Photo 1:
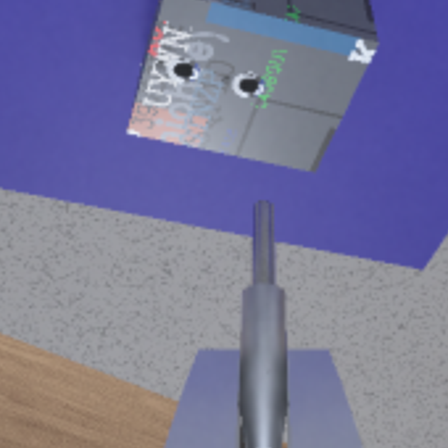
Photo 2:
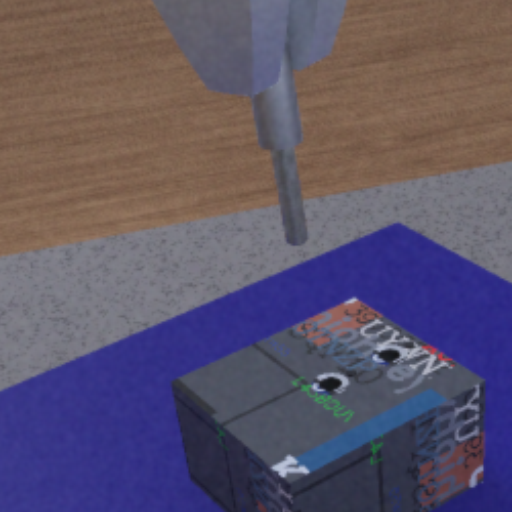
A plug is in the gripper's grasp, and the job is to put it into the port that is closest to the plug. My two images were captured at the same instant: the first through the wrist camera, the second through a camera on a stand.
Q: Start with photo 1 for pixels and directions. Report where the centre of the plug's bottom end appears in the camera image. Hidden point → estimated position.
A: (263,204)
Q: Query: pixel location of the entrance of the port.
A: (248,85)
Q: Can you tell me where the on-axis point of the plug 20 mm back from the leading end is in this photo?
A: (263,306)
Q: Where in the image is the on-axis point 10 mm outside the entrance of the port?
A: (248,116)
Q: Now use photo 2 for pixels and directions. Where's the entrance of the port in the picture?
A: (330,384)
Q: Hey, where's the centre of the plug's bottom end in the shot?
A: (297,242)
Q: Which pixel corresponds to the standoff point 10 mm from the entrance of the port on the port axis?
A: (326,340)
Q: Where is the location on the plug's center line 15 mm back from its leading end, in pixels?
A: (283,159)
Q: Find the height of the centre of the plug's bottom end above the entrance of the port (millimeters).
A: 31.4 mm
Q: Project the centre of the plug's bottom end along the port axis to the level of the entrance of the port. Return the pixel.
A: (312,389)
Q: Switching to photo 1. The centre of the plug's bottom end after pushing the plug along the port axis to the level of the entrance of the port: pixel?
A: (263,91)
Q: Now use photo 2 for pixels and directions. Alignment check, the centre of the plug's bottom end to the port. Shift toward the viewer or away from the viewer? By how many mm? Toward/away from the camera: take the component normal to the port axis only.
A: Away, 1.2 mm
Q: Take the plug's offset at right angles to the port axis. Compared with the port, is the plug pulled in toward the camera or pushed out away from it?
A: Pulled in
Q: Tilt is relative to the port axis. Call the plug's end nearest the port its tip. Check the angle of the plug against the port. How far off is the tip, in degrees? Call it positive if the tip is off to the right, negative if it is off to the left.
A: +3.4°
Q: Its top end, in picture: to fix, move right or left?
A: right
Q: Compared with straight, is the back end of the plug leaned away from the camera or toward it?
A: Away from the camera
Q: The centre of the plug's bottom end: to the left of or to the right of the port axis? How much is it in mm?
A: Left, 3.5 mm
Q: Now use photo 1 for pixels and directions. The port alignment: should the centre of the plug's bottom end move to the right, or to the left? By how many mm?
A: Left, 3.2 mm
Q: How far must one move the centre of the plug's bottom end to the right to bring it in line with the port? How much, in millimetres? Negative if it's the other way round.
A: -3.2
